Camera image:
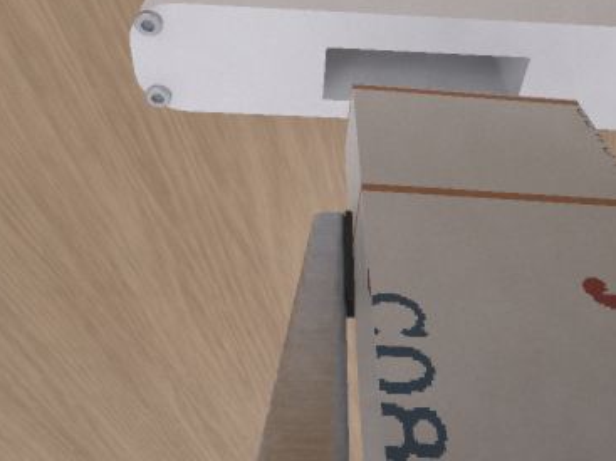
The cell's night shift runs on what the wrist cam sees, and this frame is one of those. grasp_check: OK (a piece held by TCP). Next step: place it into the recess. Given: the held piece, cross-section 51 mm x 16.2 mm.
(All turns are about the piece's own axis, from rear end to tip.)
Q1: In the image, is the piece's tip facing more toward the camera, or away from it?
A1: away
